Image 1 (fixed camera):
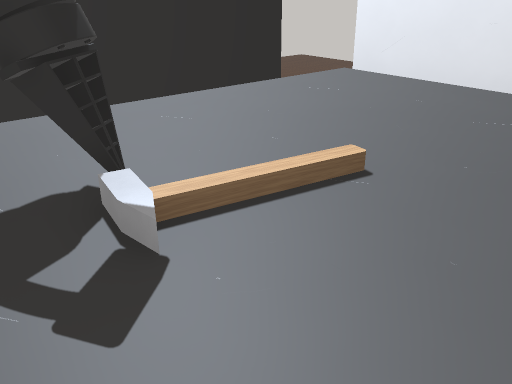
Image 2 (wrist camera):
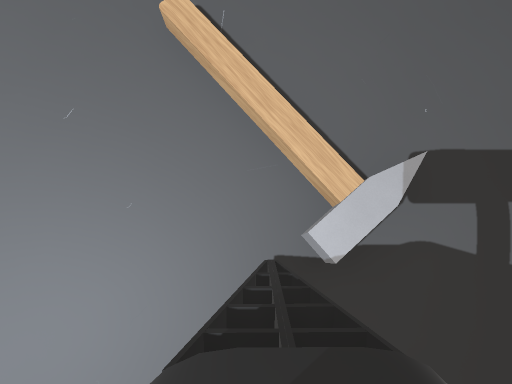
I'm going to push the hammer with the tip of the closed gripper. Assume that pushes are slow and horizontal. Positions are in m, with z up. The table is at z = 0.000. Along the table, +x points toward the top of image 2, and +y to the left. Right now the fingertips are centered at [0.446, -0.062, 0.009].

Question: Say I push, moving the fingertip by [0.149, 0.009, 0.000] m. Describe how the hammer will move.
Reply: It slides, and turns clockwise by about 20° (seen from above).

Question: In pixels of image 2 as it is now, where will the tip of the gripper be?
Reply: [254, 39]

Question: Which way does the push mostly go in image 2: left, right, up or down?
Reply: up
